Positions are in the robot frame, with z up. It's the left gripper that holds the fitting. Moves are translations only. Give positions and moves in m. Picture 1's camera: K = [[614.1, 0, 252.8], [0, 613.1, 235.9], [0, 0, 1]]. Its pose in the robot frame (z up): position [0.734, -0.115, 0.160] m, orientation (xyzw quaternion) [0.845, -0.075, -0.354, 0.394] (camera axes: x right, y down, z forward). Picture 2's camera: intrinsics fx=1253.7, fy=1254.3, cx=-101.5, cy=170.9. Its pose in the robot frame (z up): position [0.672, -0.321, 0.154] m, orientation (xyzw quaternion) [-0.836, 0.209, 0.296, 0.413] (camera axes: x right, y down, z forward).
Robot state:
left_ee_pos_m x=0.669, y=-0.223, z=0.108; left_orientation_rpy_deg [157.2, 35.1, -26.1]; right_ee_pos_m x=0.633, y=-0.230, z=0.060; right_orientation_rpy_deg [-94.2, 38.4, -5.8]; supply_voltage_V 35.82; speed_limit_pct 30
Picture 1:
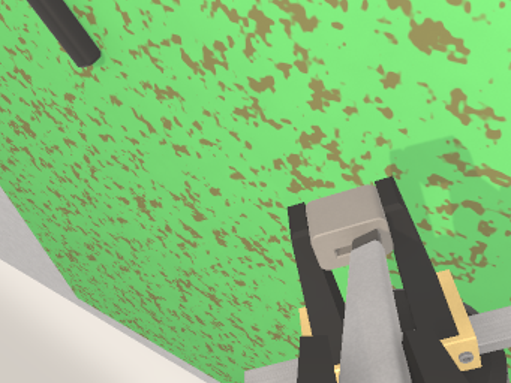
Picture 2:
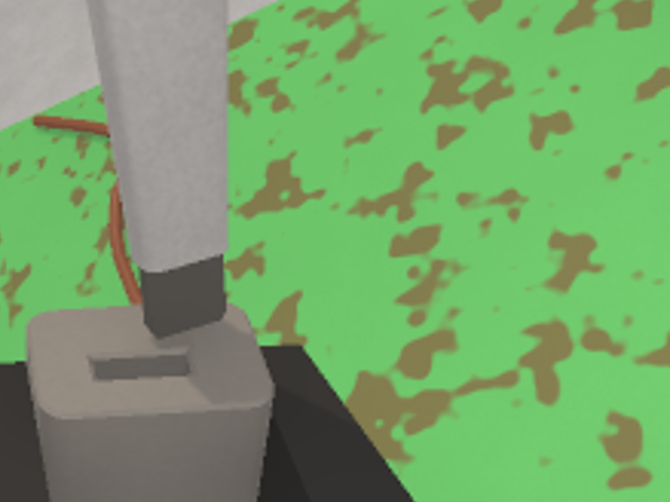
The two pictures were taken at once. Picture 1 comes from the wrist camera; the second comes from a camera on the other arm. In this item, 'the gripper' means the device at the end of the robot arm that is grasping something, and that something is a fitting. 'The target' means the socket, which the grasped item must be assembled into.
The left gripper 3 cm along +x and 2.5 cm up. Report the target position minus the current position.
x=0.030, y=0.000, z=0.025
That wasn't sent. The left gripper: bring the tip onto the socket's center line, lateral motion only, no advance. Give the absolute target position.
x=0.665, y=-0.227, z=0.111
